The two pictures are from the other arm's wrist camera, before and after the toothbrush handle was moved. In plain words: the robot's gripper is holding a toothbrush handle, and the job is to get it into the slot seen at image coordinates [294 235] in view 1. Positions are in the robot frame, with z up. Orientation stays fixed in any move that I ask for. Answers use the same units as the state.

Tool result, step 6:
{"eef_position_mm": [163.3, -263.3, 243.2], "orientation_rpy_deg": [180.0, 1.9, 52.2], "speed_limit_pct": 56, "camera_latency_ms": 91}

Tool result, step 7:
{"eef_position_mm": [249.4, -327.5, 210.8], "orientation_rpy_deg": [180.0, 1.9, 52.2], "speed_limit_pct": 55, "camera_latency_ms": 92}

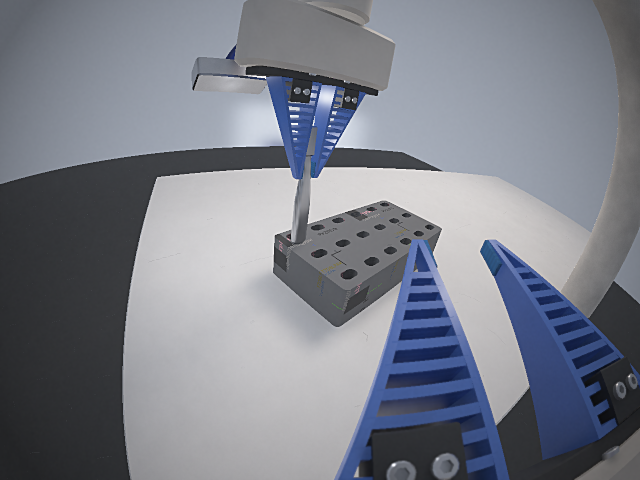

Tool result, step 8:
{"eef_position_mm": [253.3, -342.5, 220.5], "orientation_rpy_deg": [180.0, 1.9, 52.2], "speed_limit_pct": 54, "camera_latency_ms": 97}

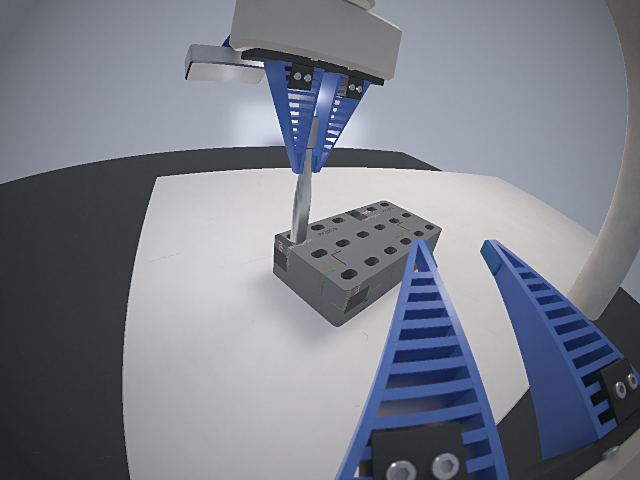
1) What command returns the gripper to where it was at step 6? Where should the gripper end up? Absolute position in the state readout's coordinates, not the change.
[163.3, -263.3, 243.2]
